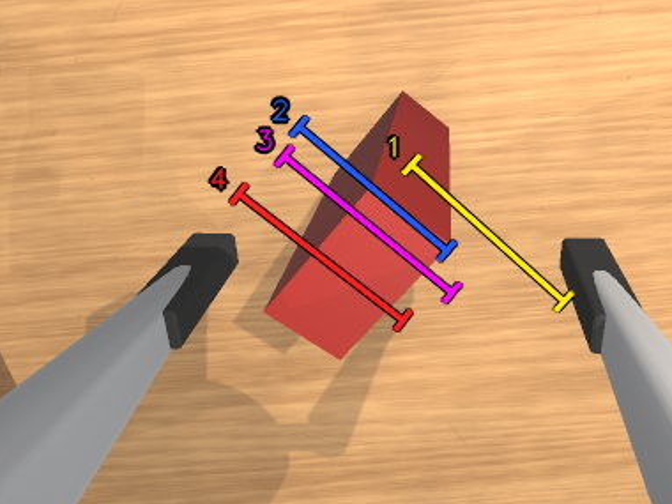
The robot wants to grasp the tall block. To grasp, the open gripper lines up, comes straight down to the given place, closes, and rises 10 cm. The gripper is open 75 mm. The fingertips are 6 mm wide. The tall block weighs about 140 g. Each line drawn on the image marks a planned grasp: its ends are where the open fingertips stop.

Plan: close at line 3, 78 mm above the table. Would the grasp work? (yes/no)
yes
